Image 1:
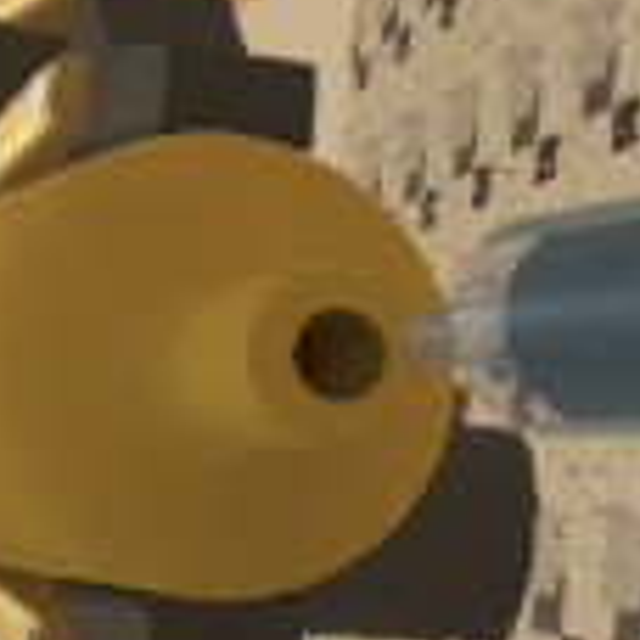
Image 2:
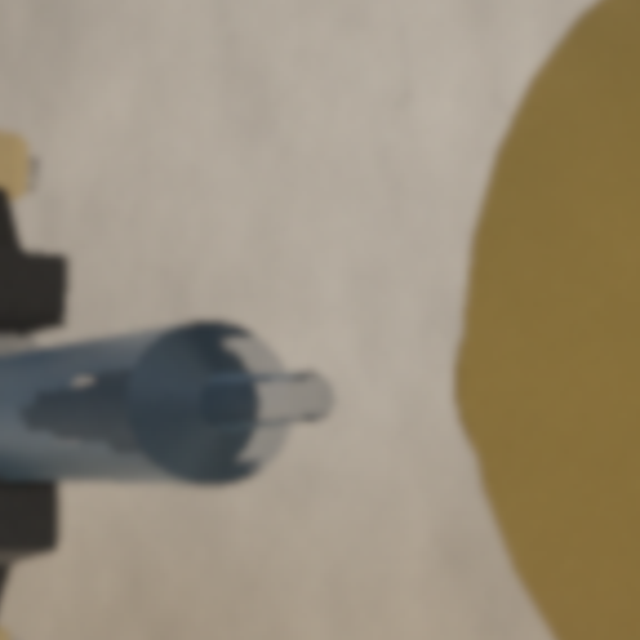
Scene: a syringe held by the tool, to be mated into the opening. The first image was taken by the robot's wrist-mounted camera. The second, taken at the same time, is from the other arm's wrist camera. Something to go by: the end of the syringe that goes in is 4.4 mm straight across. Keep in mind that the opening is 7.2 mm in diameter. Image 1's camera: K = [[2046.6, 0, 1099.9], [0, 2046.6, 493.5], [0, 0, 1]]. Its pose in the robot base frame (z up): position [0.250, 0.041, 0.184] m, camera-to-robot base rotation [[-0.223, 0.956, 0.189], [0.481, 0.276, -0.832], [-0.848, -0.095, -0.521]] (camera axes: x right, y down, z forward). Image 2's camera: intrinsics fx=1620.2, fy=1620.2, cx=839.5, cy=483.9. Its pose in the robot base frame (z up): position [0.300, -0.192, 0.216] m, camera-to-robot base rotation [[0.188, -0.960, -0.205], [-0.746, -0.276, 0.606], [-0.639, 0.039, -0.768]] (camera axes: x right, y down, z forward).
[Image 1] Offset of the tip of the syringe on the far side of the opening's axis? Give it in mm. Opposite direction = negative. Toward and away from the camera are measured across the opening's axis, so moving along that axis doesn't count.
-3.7
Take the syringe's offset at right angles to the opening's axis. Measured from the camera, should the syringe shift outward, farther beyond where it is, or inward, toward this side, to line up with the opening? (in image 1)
Outward
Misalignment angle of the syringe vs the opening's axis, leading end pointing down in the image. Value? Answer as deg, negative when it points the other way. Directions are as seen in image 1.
-1
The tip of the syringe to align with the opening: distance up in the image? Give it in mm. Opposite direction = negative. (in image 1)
-0.5
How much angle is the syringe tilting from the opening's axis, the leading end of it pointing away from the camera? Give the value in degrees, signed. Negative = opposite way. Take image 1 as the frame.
0
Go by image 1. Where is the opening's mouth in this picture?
(340, 354)
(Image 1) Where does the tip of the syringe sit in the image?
(431, 337)
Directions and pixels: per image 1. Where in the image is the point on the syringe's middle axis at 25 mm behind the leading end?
(610, 321)
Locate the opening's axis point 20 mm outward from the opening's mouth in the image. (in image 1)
(447, 343)
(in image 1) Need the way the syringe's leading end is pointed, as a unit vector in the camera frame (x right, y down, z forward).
[-0.65, -0.02, 0.76]
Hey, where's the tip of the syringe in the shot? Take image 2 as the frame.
(310, 396)
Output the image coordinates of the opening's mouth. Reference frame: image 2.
(556, 386)
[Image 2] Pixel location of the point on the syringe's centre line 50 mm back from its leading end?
(87, 411)
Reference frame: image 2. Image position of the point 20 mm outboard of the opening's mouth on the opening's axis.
(401, 398)
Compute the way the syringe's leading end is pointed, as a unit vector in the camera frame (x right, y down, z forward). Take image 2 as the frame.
[0.66, 0.01, -0.75]
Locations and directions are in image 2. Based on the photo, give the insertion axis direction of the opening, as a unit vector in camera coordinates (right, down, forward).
[0.66, 0.00, -0.75]
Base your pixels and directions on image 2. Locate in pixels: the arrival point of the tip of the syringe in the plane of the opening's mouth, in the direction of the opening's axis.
(500, 379)
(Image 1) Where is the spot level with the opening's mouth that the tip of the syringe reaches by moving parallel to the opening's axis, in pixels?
(291, 353)
